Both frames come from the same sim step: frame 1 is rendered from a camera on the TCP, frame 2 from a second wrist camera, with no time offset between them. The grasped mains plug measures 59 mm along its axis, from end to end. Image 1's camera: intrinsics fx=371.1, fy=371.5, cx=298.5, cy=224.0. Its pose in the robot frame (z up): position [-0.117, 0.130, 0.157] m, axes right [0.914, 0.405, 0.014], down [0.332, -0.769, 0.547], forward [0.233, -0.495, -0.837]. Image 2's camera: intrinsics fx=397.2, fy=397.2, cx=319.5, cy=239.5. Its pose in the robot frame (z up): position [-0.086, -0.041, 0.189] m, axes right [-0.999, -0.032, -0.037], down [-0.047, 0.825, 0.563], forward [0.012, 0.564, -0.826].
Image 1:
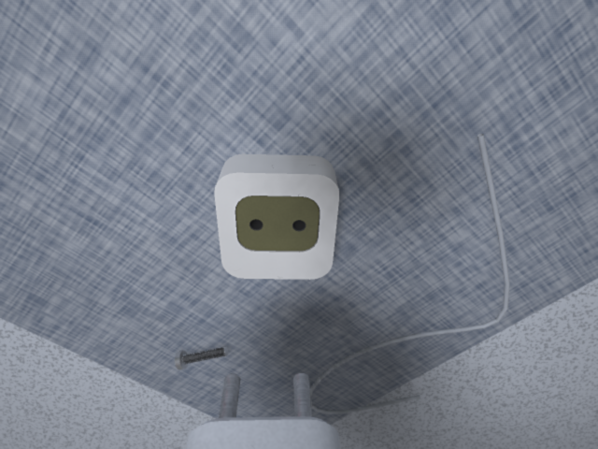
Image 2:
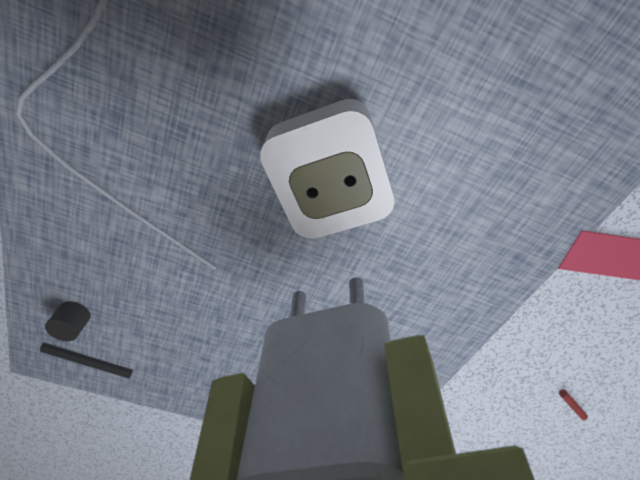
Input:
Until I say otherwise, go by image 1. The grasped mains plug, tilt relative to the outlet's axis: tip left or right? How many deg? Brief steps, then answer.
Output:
Tip at (267, 377)
10 mm back along its center line: (265, 411)
If it were straight, that would be at (264, 412)
The difference has a component of 0.8 px right
At about 3.92 px/mm, that's 0.8 / 3.92 = 0.2 mm
Its back end leans asin(0.2 / 10) = 1° that way, so its tip points left
So: left, 1°

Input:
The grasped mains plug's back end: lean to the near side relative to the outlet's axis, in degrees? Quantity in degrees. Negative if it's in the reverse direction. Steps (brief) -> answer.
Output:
If it were straight, the grasped mains plug would be seen about 56° from end-on
It's seen about 53° from end-on
Its back end leans 56 - 53 = 3° to the near side, so its tip points to the far side
So: 3

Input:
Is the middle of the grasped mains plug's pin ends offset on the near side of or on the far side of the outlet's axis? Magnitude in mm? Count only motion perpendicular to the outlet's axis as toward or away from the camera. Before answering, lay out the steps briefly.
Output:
Image 1: tip at (267, 377), outlet at (277, 225)
Image 2: tip at (327, 288), outlet at (331, 187)
Let g be the gap along the axis, d the offset away from image 1's camera, and s the offset to the right in image 1
s ≈ -0.4 mm
In image 1 it looks 42.3 mm out along the axis: 0.55 g + 0.84 d = 42.3
In image 2 it looks 31.8 mm out along the axis: 0.45 g - 0.85 d + 0.27 s = 31.8
Solving: g = 74.2 mm, d = 1.8 mm
So: far side, 1.8 mm
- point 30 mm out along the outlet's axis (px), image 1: (275, 269)
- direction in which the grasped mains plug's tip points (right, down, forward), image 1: [-0.04, -0.51, 0.86]
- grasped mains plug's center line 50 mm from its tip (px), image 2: (321, 449)
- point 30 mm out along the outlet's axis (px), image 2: (330, 220)
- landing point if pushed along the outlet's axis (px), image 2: (330, 183)
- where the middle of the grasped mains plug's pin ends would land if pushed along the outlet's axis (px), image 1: (276, 228)
